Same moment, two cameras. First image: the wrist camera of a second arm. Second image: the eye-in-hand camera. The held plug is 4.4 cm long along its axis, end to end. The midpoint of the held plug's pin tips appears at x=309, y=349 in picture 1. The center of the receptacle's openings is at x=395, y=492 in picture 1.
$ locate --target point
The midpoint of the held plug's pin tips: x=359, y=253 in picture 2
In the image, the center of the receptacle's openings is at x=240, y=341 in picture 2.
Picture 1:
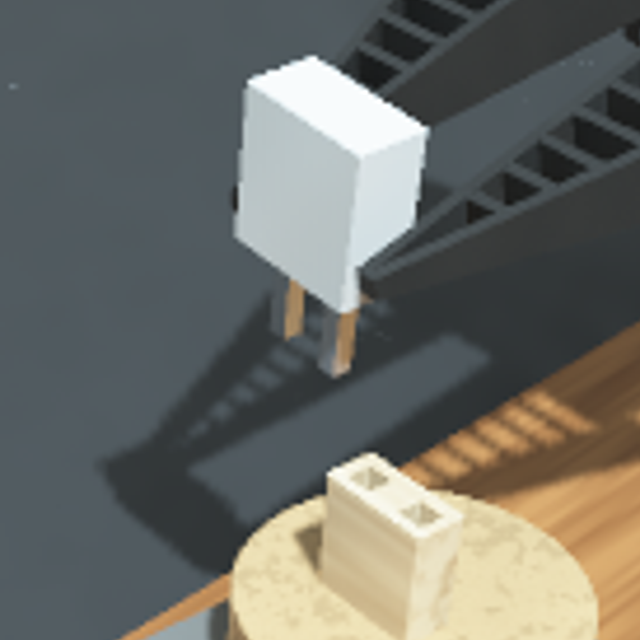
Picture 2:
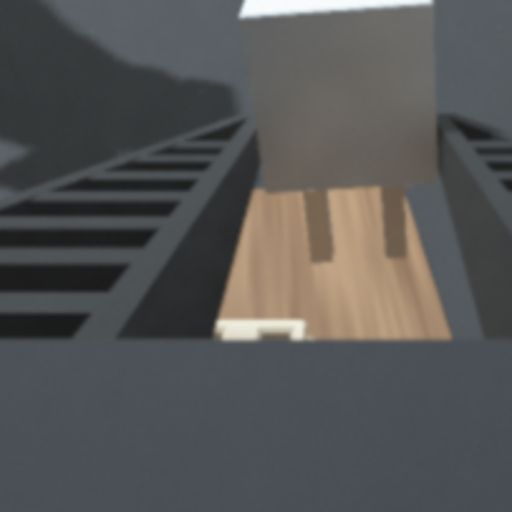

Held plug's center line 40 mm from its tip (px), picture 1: x=333, y=128
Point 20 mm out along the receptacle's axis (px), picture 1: x=408, y=387
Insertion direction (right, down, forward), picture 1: [-0.03, 0.78, 0.63]
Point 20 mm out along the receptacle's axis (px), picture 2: x=231, y=250
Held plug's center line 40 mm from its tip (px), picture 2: x=338, y=22
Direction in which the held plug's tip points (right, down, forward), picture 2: [0.08, 0.90, 0.43]
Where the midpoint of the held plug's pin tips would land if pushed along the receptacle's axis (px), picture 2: x=358, y=331
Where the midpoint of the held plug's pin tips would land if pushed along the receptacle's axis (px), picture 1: x=301, y=439
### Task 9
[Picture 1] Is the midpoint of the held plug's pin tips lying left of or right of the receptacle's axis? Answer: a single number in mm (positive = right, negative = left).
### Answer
-16
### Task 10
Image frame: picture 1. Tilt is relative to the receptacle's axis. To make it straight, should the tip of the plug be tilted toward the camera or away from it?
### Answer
The tip should be tilted 4.9° toward the camera.
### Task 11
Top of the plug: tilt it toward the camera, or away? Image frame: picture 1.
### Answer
Away
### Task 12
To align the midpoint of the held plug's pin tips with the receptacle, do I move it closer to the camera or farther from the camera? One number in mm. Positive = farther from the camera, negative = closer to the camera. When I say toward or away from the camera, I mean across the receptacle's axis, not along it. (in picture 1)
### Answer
-13
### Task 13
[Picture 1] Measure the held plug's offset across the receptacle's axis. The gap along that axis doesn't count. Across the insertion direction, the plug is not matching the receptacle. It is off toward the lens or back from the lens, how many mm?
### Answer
Back from the lens, 13 mm.
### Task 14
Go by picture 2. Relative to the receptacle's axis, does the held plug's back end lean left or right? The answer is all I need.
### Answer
Left
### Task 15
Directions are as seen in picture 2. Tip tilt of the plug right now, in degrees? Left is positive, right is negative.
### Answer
-4.2°
